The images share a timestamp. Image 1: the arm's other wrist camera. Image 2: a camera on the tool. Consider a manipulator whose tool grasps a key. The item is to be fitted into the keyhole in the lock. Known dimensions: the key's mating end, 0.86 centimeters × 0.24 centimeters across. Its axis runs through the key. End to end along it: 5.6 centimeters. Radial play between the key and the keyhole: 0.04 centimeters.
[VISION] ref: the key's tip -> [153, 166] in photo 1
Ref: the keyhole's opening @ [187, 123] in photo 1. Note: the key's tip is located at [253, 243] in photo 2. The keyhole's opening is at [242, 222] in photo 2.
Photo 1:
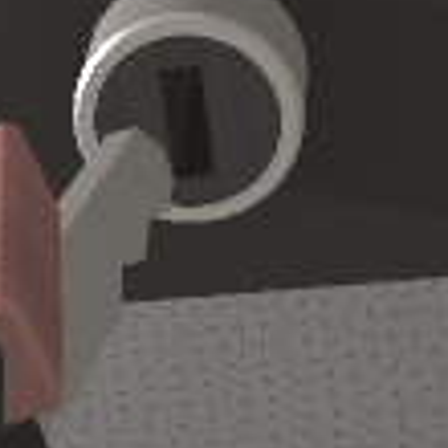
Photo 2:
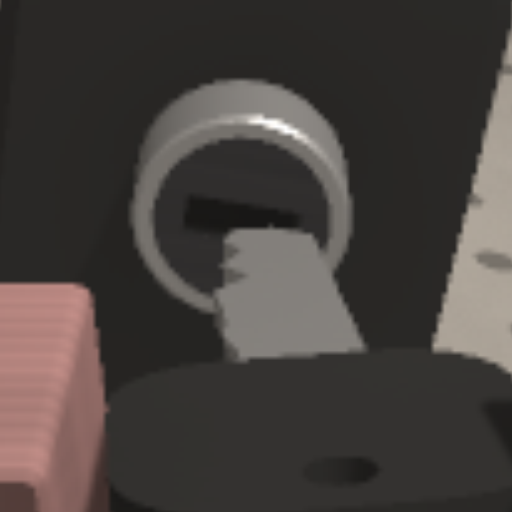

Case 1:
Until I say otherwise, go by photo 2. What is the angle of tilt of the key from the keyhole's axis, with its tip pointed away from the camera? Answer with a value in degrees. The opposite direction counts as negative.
10

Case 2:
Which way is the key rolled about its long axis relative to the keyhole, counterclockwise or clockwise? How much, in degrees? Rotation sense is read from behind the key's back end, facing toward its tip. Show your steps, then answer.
Across its tip, its midline runs from [236, 244] to [270, 242]
Matched to the keyhole, that would run from [237, 241] to [269, 246]
So it's rolled about 12° counterclockwise
So: 12° counterclockwise

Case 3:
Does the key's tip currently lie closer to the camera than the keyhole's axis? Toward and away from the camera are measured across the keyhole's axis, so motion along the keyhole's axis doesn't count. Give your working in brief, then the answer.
Photo 2: tip at [253, 243], keyhole at [242, 222]
Photo 1: tip at [153, 166], keyhole at [187, 123]
Let g be the gap along the axis, d the offset away from photo 2's camera, and s the offset to the right in photo 2
s ≈ 0.9 mm
In photo 2 it looks 1.6 mm out along the axis: 0.4 g + 0.92 d - 0.01 s = 1.6
In photo 1 it looks 3.5 mm out along the axis: 0.45 g - 0.4 d - 0.8 s = 3.5
Solving: g = 7.9 mm, d = -1.7 mm
So: yes

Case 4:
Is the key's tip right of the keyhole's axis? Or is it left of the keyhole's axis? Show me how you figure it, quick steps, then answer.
Tip at [253, 243], keyhole at [242, 222]
Gap along the axis ≈ 7.9 mm
Pushed straight in, it lands at [253, 203]
Its miss has a component of 11.2 px right
Scale that way ≈ 12.32 px/mm
Offset = 11.2 / 12.32 = 0.9 mm
So: right

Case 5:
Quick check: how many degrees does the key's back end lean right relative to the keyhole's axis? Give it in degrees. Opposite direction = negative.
5

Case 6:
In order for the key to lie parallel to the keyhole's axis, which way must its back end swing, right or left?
left
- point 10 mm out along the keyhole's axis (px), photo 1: [175, 185]
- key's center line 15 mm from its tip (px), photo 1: [91, 261]
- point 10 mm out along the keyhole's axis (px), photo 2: [241, 274]
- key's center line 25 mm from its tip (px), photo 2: [287, 342]
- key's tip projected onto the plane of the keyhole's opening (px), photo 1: [163, 118]
